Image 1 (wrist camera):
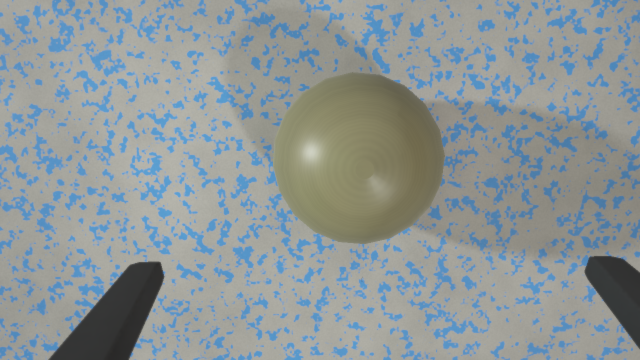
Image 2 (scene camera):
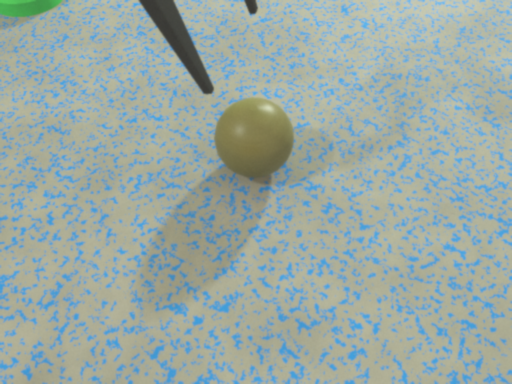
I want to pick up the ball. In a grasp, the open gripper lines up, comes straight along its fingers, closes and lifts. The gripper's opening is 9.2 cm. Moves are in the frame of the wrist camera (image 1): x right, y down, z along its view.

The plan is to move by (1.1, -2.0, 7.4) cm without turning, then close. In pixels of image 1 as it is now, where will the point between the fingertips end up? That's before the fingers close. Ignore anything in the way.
(377, 177)

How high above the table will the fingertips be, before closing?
4.1 cm

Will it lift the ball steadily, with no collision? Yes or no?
Yes

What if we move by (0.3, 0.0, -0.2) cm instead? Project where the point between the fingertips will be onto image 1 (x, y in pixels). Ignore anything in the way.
(385, 268)

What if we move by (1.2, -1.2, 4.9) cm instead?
(390, 200)

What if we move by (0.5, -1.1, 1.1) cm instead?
(389, 213)

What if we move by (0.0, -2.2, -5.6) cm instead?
(447, 146)

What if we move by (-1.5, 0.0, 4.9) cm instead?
(310, 238)

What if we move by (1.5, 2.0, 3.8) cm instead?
(408, 309)

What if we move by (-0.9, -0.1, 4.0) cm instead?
(328, 237)
